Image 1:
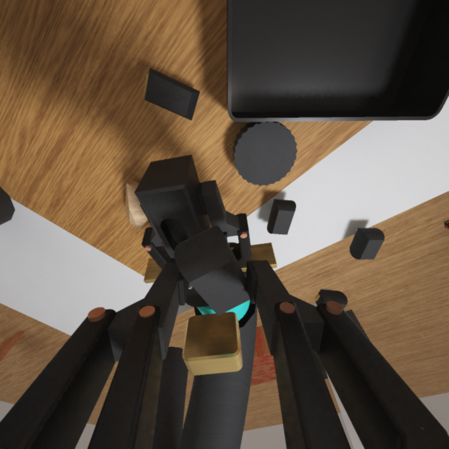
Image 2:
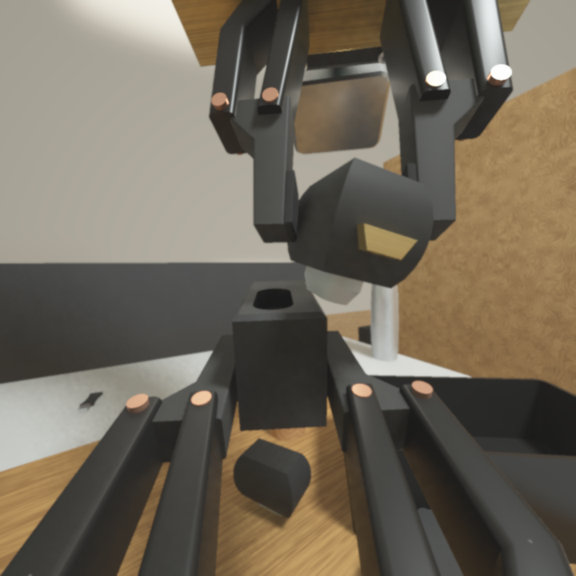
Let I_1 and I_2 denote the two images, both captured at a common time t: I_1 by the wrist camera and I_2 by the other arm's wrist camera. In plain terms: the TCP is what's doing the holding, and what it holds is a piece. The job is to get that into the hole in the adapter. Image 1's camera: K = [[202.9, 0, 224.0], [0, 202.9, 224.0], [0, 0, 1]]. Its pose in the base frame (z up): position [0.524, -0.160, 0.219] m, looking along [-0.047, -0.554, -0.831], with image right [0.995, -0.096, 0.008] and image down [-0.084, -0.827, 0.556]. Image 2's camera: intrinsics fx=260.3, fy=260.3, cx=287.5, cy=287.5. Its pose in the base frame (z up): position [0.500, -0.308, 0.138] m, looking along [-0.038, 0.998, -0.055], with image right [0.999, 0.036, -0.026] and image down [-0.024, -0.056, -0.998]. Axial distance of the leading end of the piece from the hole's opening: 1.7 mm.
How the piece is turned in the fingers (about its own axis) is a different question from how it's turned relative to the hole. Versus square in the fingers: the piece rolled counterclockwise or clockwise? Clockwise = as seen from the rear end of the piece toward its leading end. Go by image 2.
counterclockwise
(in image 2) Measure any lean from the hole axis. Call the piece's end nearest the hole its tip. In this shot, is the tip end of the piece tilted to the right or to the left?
It's tilted to the left.
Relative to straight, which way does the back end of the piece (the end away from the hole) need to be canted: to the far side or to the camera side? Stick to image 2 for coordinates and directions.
Camera side
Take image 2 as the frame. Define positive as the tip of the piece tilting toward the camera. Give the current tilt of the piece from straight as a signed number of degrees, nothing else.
5.0
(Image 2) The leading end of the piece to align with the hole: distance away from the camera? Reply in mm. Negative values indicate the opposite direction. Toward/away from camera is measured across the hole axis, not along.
6
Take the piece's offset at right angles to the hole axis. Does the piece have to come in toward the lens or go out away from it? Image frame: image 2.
out
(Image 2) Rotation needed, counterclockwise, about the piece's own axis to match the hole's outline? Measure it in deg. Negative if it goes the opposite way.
-10.4
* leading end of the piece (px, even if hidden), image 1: (207, 245)
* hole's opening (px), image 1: (176, 237)
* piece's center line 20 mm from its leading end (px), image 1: (216, 271)
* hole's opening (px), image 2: (273, 297)
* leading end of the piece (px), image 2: (325, 296)
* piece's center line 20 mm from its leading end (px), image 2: (344, 228)
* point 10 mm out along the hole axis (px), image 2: (272, 266)
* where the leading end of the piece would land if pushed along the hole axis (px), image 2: (325, 301)
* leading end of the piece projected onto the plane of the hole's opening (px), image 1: (207, 242)
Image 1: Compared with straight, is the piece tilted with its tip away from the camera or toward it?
It's tilted with its tip away from the camera.
